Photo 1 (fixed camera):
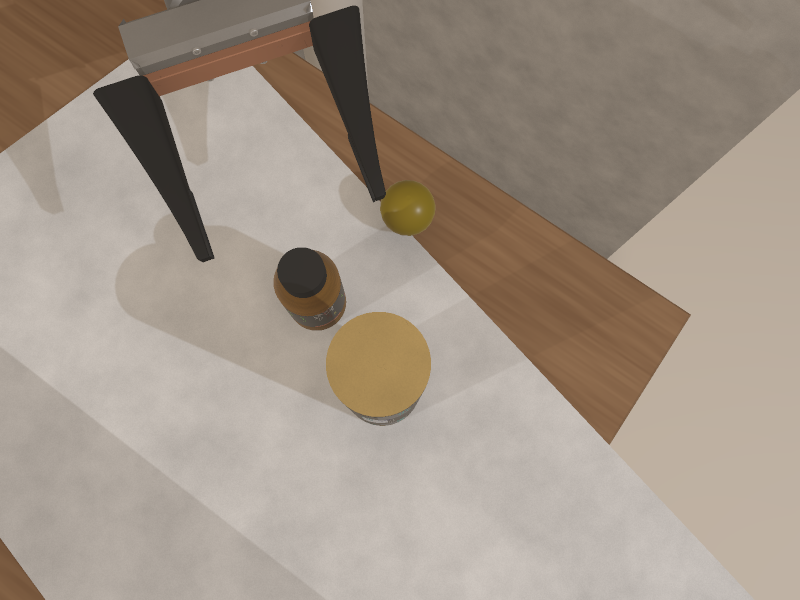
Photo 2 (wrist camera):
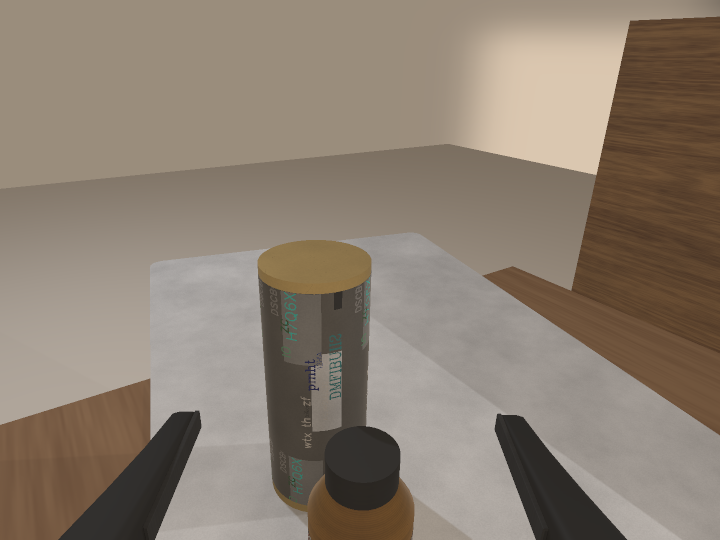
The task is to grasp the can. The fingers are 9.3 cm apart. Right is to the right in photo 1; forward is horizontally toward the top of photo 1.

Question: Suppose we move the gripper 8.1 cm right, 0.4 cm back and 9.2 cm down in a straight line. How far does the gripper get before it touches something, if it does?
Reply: About 4.6 cm
